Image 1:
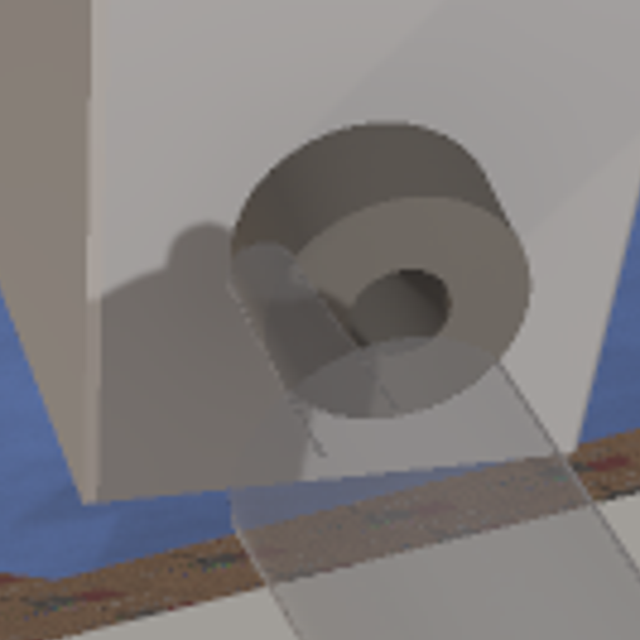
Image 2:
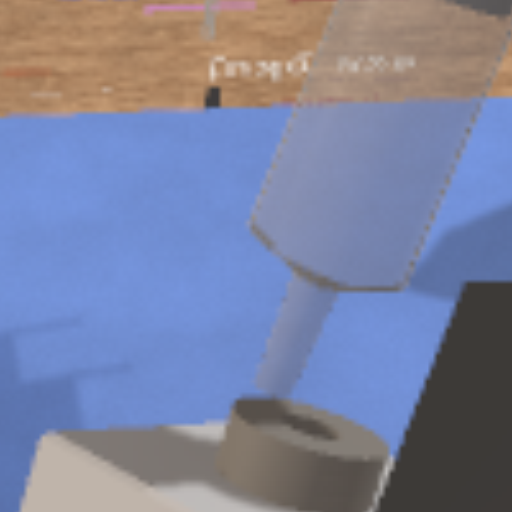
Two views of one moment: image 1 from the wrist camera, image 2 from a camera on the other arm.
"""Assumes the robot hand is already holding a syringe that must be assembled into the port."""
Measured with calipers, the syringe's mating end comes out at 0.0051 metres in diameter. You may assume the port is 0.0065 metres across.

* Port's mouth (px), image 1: (400, 313)
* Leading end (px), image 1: (259, 271)
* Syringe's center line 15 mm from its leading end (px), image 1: (371, 451)
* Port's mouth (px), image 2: (311, 427)
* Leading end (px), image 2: (272, 389)
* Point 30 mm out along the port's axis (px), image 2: (396, 152)
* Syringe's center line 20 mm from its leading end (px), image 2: (341, 219)
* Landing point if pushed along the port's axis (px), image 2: (271, 392)
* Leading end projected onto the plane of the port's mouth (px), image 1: (257, 267)

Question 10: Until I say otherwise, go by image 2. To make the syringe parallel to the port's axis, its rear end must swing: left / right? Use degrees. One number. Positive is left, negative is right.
5

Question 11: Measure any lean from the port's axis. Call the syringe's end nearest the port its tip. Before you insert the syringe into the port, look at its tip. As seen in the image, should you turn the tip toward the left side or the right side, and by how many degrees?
The right side, 5 degrees

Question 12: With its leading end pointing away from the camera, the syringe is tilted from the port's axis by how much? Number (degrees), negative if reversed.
3

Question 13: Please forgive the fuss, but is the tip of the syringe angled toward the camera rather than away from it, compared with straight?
No

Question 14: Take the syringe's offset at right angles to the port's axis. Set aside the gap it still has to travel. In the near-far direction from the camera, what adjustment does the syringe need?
Move it nearer the camera.

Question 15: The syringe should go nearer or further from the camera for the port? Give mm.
Nearer, 8.7 mm.

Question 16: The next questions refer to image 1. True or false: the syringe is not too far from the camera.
True

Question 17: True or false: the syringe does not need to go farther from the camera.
False
